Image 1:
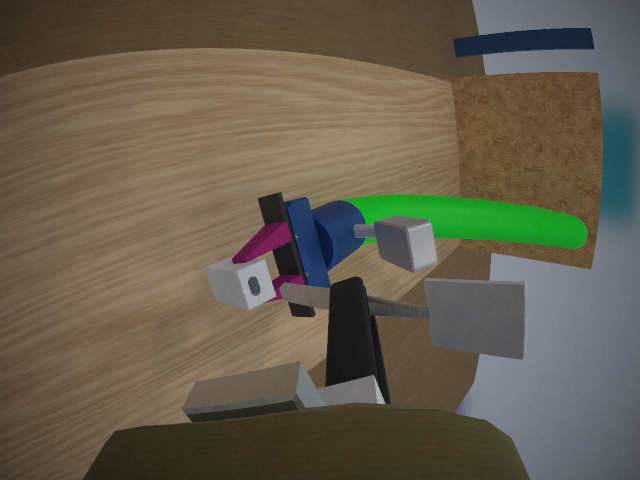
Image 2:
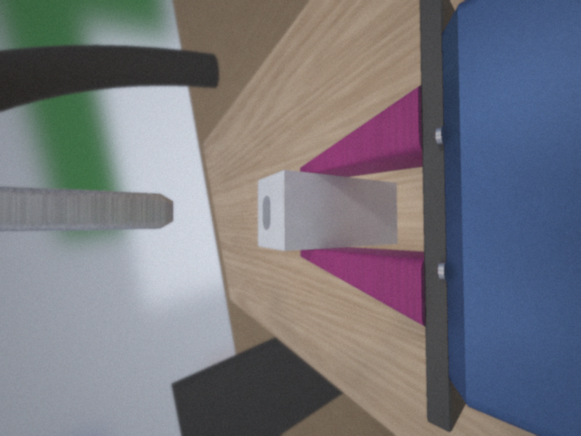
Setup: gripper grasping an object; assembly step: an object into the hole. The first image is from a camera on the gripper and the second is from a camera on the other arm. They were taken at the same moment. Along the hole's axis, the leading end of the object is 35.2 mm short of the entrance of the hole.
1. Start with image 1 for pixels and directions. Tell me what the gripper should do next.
It's lined up and straight, so push it straight in.
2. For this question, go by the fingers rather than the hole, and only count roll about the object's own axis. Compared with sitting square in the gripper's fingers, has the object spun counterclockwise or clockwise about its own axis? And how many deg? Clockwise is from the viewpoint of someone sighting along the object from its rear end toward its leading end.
clockwise, 9°
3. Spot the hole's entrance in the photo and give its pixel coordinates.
(254, 286)
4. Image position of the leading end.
(282, 291)
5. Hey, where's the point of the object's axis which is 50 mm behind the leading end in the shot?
(341, 301)
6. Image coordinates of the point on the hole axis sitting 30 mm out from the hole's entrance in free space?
(278, 290)
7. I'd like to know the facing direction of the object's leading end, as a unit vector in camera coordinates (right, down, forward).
[-0.67, 0.03, 0.74]
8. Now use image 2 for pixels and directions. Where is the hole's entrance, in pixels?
(266, 212)
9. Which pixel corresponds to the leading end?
(173, 211)
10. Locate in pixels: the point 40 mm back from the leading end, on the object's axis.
(11, 209)
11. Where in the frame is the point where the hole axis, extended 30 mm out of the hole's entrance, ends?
(189, 211)
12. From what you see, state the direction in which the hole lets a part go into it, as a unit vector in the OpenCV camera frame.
[0.87, 0.01, 0.50]
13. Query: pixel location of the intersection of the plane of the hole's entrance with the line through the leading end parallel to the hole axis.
(266, 213)
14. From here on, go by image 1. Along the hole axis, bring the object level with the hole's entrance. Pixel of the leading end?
(254, 286)
